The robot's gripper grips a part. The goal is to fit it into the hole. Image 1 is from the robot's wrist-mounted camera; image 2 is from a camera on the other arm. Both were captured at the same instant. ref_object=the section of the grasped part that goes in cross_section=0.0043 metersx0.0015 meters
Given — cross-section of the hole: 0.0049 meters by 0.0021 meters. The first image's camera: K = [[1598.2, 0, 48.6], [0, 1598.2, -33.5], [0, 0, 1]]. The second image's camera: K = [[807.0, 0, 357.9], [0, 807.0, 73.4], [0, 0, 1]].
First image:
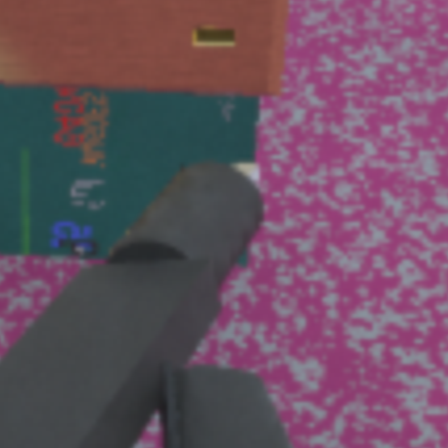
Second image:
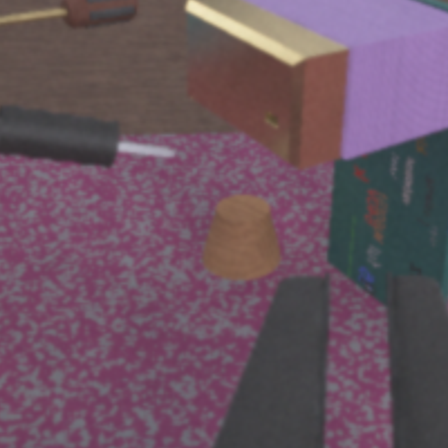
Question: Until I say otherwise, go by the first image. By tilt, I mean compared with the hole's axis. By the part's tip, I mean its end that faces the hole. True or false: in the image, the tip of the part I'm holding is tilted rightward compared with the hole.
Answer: True
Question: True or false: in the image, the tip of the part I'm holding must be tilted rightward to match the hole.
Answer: False
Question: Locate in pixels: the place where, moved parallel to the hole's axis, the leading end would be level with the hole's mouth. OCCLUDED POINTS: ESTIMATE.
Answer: [238, 40]
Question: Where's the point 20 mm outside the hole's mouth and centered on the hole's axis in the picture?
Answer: [215, 130]
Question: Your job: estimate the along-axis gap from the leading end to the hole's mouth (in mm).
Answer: 26.5
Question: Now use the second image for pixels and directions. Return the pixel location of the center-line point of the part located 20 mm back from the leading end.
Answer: [73, 139]
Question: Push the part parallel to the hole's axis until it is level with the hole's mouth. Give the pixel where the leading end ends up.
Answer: [278, 125]
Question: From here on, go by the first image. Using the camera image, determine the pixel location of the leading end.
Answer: [243, 168]
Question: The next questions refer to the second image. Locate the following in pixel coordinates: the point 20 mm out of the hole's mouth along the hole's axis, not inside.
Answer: [193, 138]
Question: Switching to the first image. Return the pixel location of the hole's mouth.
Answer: [214, 36]
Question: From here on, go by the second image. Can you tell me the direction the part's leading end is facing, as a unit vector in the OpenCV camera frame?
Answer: [0.86, 0.18, 0.48]
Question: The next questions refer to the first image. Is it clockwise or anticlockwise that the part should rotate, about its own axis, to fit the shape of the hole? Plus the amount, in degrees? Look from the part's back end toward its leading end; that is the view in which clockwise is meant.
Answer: Can't tell exactly from this view: somewhere between 33 degrees clockwise and 3 degrees clockwise. A closer look or another angle would help.
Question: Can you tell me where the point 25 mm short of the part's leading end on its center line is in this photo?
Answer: [179, 251]
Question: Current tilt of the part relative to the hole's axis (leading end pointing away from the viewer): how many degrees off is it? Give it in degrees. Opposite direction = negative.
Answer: 18
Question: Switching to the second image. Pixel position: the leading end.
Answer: [173, 152]
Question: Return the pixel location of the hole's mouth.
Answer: [271, 119]
